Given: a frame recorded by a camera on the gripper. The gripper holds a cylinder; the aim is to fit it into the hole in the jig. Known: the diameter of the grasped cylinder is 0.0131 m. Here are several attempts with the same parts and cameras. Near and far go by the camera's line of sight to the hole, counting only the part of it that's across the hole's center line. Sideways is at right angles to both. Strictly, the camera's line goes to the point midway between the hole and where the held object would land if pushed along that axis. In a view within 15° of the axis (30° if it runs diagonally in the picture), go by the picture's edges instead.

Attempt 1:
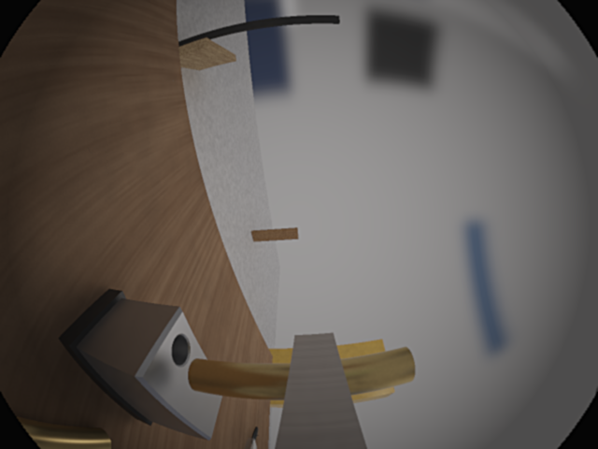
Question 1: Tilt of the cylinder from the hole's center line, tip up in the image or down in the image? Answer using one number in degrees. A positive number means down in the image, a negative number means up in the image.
1
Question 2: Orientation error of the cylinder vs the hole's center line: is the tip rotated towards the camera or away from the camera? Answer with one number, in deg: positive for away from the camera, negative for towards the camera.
2
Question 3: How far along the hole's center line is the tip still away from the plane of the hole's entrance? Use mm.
11 mm

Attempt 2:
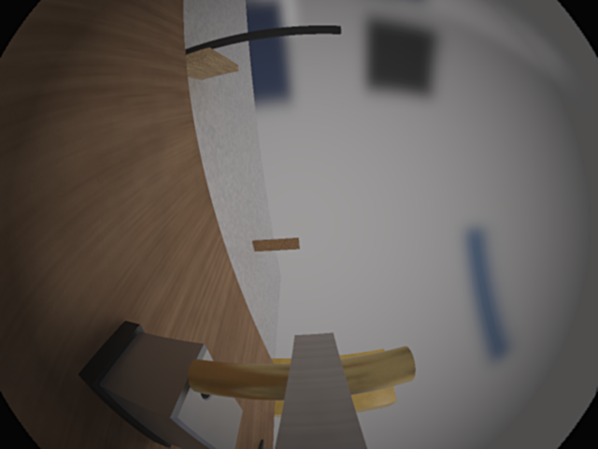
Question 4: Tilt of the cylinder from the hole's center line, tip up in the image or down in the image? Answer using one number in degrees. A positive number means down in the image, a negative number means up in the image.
1
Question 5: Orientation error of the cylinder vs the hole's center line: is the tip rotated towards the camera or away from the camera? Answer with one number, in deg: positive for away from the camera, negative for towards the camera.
2
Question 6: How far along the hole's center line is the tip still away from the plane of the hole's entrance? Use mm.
3 mm

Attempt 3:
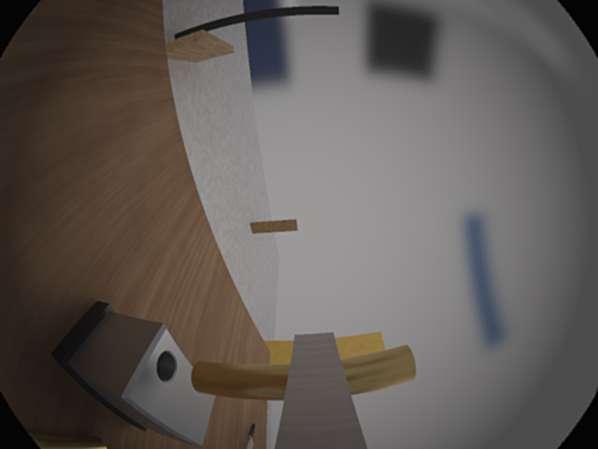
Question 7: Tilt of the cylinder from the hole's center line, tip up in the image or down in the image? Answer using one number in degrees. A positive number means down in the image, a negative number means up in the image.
2
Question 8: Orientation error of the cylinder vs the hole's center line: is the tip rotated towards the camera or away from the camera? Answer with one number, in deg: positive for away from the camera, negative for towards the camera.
6
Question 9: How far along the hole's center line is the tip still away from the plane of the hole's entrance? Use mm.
17 mm

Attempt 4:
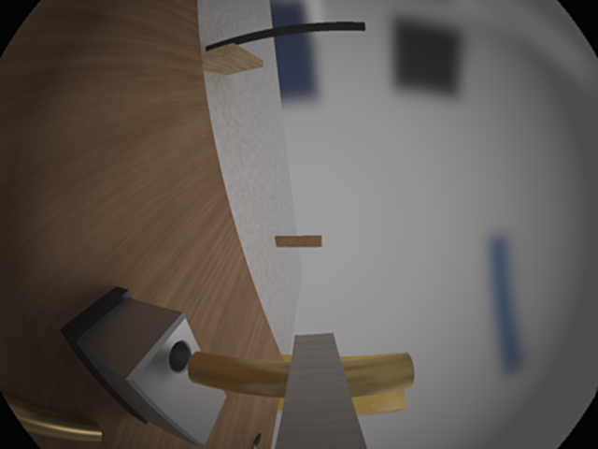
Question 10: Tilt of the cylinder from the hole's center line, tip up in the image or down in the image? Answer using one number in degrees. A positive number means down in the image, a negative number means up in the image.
3
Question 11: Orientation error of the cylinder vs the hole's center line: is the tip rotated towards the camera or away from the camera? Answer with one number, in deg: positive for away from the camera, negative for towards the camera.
0
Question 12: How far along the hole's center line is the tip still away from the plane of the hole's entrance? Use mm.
9 mm

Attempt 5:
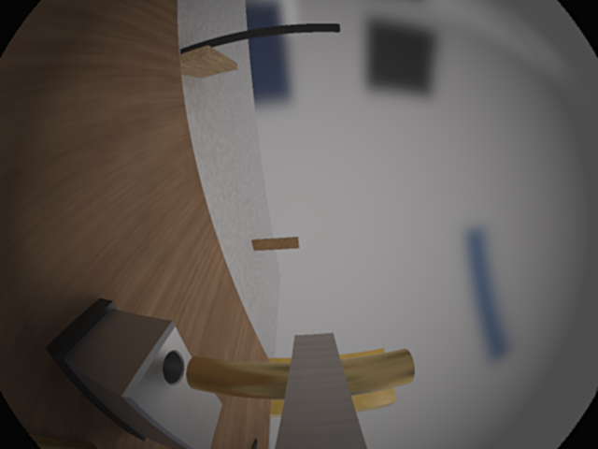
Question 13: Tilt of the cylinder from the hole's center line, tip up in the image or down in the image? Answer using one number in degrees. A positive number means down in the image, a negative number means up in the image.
0
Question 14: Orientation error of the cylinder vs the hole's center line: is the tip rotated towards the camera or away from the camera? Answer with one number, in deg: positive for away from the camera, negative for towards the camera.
0
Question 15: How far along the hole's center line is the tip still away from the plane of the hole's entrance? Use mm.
10 mm

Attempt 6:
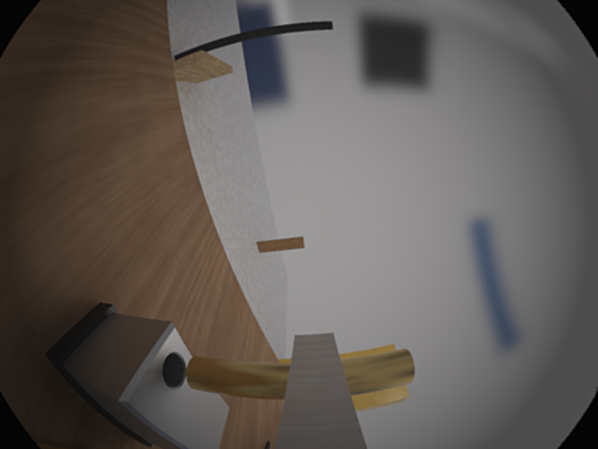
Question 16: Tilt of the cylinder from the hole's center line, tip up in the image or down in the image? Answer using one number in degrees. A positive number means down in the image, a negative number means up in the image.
-1
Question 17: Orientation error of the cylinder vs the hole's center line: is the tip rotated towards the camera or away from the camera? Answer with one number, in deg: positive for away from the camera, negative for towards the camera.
-3
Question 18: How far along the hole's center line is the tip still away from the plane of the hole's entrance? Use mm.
7 mm

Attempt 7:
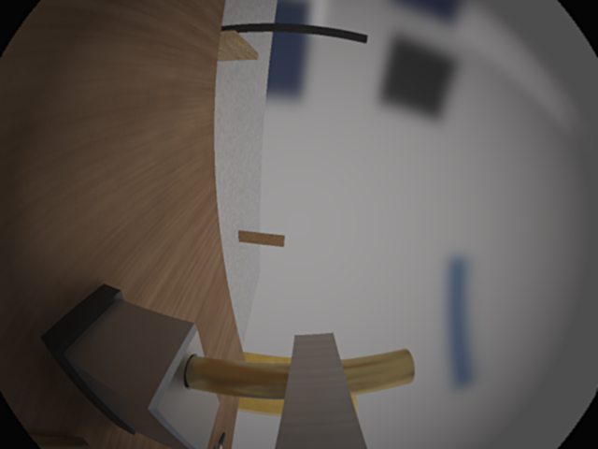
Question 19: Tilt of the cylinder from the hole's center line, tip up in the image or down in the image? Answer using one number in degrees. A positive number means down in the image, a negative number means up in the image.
5
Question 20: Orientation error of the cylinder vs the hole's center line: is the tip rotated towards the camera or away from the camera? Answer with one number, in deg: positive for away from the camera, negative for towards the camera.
9
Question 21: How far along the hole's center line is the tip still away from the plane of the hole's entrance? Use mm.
1 mm

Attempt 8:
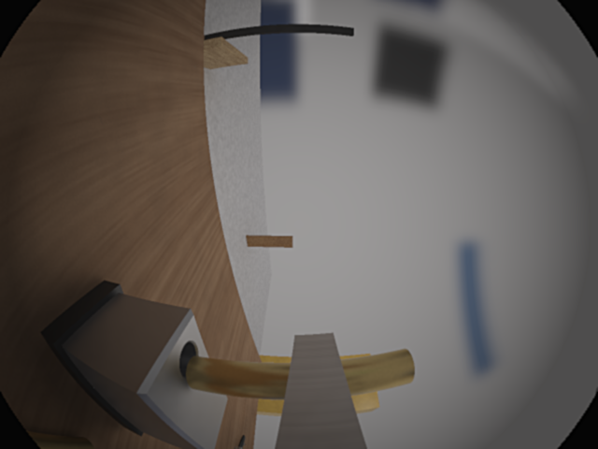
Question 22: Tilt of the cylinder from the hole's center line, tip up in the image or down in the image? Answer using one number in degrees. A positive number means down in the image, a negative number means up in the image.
3
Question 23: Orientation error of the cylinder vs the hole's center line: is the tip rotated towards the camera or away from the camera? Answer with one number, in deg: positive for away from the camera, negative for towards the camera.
4
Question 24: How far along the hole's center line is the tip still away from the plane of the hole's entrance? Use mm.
1 mm
